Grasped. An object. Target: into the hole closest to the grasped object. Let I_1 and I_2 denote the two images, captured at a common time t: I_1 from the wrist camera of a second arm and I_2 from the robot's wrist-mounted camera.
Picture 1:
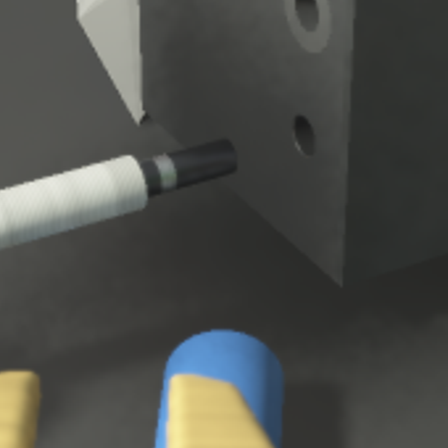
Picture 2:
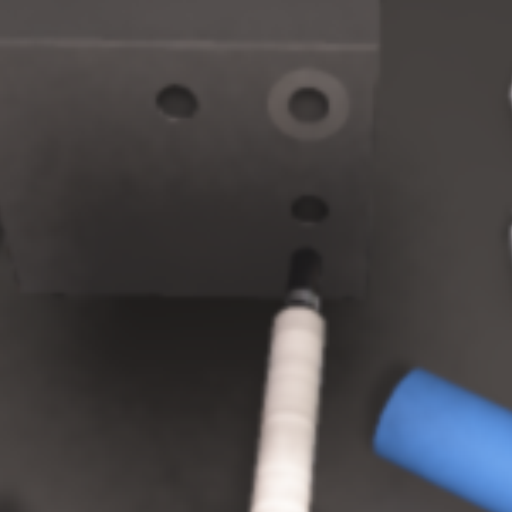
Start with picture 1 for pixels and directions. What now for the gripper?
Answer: Swing the object's rear end 3 deg towards the camera, pivoting on its tip. Then guide it straight in.
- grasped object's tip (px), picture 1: (229, 155)
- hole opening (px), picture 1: (303, 136)
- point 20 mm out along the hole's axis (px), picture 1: (172, 172)
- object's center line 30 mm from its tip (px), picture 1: (18, 214)
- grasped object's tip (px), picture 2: (306, 259)
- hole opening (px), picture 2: (309, 210)
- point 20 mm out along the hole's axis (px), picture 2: (305, 299)
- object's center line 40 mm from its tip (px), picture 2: (284, 473)
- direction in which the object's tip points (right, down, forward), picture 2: [0.06, -0.81, 0.58]
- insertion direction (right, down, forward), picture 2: [0.02, -0.80, 0.60]
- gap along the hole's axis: 11.4 mm
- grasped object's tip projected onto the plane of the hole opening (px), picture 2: (308, 210)
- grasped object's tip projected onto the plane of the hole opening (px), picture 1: (303, 134)
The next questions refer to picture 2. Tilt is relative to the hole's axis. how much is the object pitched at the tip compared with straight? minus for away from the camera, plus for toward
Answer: +2°
